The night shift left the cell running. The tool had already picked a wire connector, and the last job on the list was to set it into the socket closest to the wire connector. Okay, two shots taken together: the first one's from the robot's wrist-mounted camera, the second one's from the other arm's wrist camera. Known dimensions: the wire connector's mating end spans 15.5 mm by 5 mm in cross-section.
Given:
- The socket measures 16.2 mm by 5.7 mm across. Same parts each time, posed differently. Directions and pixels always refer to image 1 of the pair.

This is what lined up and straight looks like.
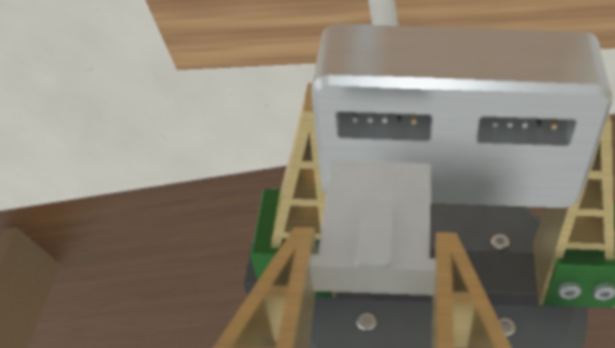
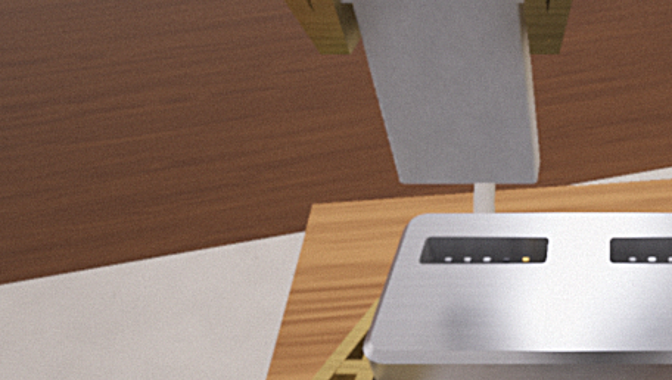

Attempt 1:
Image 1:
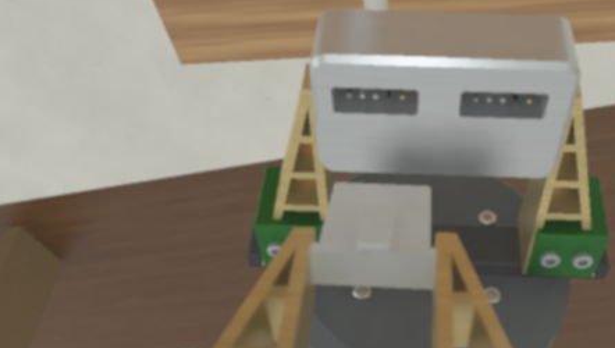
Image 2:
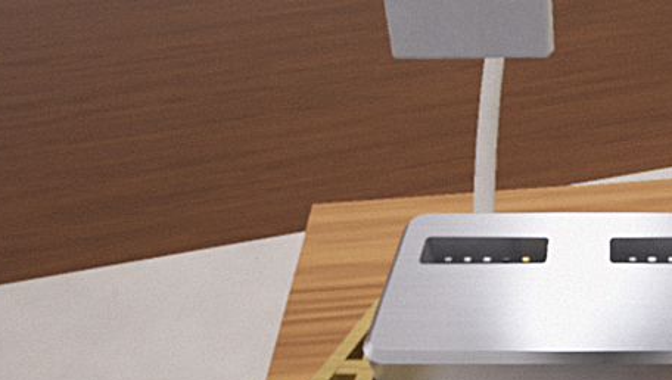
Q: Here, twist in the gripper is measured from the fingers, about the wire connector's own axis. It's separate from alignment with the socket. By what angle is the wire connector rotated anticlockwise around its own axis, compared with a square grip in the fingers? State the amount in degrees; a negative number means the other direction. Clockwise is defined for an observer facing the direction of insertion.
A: 0
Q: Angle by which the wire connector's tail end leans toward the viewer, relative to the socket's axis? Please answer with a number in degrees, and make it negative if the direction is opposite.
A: 18
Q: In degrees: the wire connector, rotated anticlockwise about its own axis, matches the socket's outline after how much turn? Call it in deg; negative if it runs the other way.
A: 0
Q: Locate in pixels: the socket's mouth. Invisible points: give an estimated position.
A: (375, 101)
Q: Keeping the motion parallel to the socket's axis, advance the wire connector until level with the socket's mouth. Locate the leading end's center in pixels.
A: (388, 102)

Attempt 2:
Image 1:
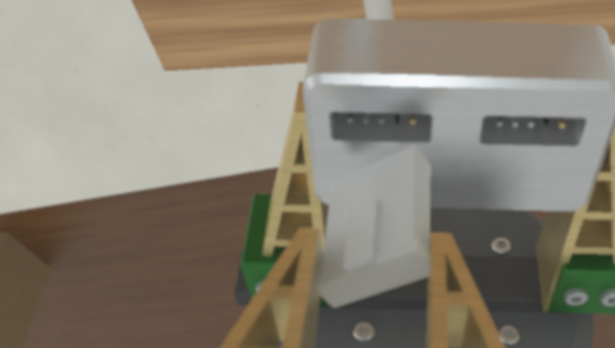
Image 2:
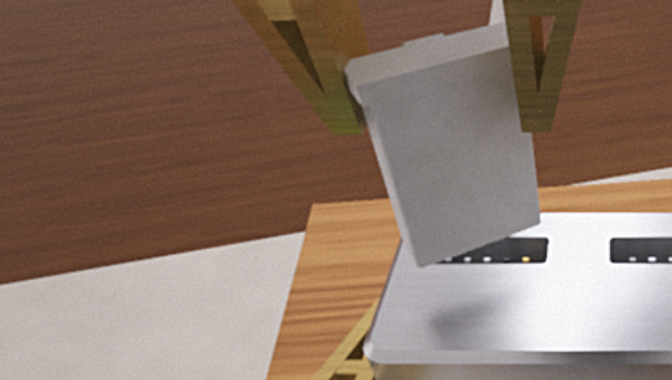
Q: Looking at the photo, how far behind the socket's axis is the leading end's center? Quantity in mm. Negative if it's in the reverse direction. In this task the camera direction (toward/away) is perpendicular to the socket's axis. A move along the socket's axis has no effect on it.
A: 4
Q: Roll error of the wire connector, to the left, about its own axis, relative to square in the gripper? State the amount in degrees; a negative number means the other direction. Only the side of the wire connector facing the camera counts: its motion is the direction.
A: 31
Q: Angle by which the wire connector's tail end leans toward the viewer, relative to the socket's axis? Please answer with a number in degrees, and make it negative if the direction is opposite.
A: 0
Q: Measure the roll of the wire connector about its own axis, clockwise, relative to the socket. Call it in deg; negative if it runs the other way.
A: -31
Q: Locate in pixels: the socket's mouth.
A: (381, 127)
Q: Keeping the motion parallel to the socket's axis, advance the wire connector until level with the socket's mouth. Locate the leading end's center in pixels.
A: (381, 149)

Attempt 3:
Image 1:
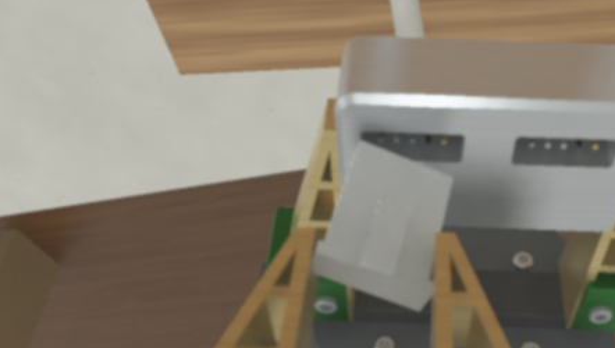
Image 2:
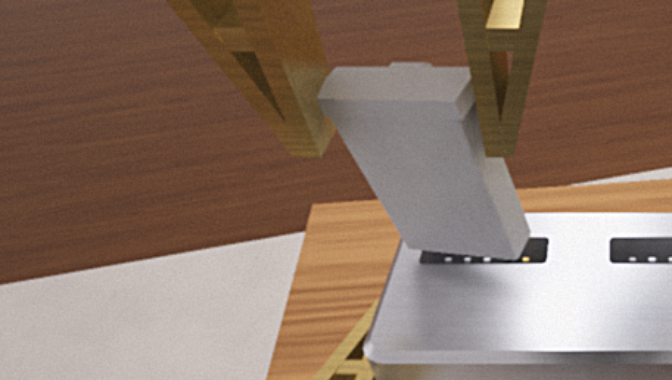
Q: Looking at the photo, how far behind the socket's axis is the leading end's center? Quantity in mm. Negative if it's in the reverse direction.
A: 2
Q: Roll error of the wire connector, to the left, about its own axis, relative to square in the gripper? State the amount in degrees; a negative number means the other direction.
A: -17
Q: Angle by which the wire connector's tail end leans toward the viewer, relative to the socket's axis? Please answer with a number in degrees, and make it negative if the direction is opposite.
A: -6
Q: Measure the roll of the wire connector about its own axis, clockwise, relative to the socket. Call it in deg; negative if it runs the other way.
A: 18
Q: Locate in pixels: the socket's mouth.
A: (412, 147)
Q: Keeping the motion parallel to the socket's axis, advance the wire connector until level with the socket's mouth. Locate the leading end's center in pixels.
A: (403, 155)

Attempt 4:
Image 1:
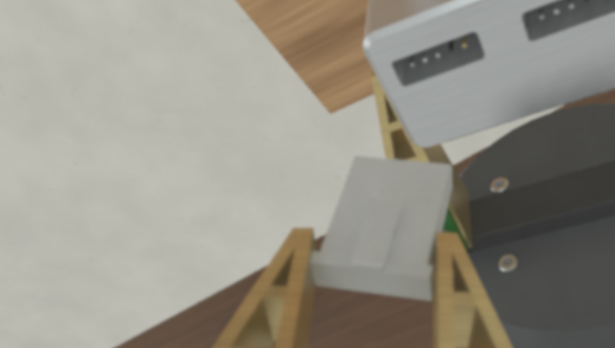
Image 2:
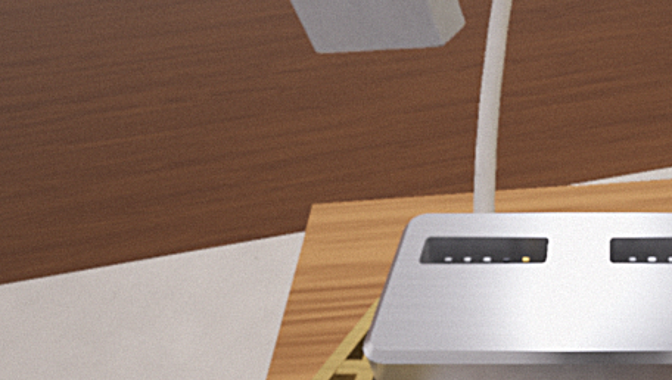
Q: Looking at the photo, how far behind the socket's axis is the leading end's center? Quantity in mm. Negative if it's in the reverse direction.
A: 2
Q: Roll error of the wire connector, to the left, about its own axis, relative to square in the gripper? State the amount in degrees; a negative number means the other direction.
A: 6
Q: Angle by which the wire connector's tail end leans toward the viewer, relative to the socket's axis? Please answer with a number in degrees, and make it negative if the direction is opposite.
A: -3
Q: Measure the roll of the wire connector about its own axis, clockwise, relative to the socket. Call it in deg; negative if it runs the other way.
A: 19
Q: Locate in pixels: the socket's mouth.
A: (437, 60)
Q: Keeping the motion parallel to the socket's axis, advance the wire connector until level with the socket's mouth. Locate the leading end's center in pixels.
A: (408, 70)
